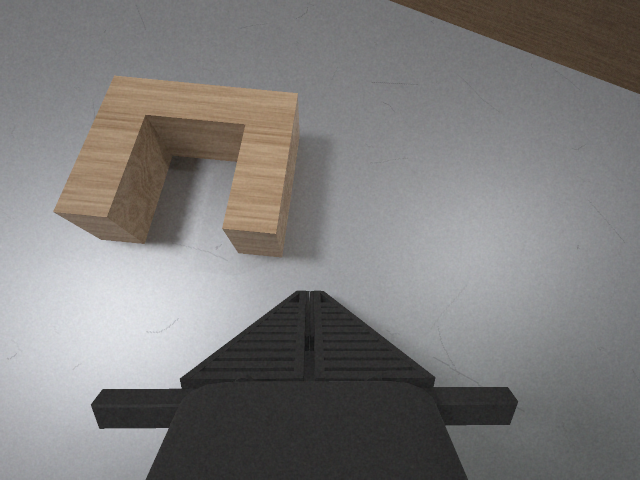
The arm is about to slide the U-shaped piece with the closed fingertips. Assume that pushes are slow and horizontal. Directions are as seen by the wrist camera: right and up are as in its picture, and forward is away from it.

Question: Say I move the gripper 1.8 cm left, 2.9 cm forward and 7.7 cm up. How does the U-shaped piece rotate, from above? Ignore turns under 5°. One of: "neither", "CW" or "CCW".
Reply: CCW

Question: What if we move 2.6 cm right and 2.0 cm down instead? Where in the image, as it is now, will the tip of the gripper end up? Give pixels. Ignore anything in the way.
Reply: (367, 342)

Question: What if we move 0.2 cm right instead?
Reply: (314, 297)
